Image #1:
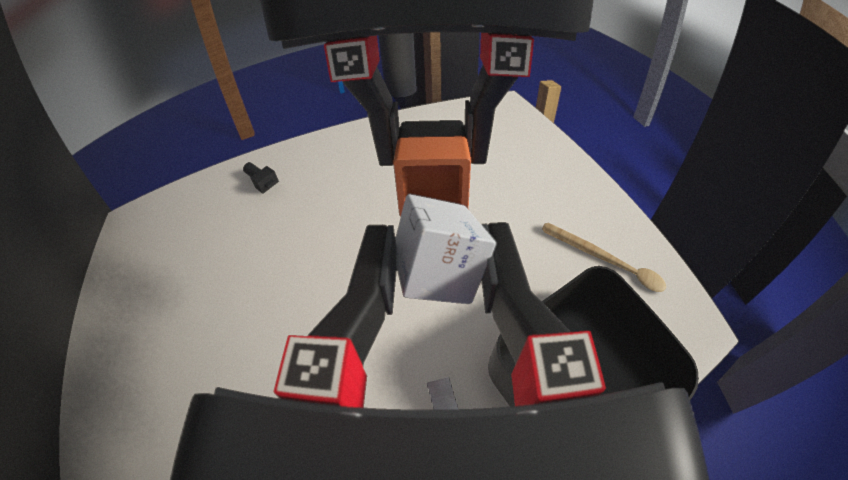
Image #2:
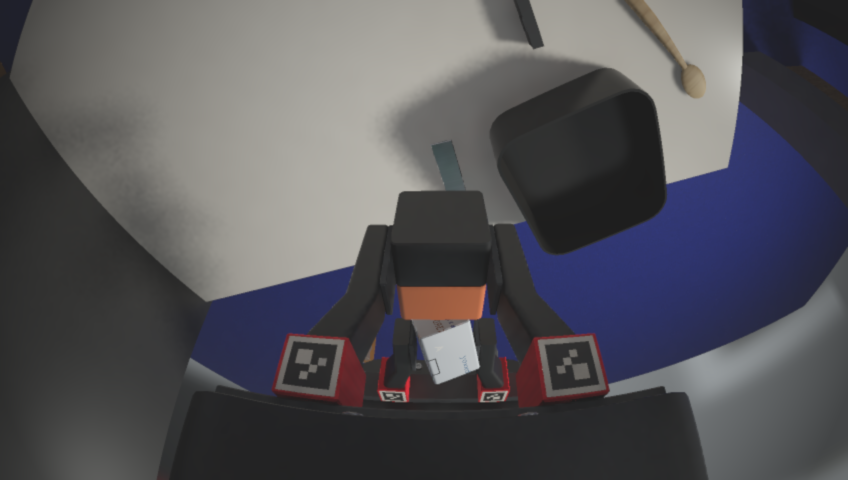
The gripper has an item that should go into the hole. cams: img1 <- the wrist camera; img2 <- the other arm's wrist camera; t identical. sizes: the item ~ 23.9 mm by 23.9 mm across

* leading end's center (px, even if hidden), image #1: (428, 228)
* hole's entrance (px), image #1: (432, 190)
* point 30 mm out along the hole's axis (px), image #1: (433, 239)
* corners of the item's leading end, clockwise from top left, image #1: (407, 195), (465, 206), (447, 258), (393, 250)
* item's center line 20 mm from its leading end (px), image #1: (441, 253)
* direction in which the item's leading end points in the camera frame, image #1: [-0.19, -0.44, 0.88]
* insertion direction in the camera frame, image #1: [0.02, -0.70, 0.72]
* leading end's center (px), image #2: (437, 316)
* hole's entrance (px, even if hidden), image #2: (441, 289)
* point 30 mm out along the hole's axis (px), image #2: (441, 330)
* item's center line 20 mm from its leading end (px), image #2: (446, 347)
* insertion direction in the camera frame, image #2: [-0.04, -0.77, -0.64]
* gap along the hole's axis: 21.6 mm
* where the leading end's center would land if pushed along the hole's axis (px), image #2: (437, 285)
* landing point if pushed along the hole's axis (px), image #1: (429, 194)
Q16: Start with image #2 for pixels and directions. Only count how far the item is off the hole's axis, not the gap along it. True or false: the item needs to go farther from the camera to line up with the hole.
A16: False
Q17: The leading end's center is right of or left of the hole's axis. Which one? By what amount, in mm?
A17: 1.6 mm left
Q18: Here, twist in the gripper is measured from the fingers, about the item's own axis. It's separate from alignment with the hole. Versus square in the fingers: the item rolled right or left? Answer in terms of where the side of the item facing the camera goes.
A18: right
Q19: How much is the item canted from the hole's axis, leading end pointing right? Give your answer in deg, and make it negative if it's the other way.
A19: -12
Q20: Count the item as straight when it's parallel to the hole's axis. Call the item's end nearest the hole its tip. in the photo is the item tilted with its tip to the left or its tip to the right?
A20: left
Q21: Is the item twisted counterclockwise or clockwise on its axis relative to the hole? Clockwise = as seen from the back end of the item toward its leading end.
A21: clockwise
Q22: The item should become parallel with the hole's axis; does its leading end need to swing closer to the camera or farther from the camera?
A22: closer
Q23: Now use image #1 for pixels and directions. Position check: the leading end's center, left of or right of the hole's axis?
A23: left
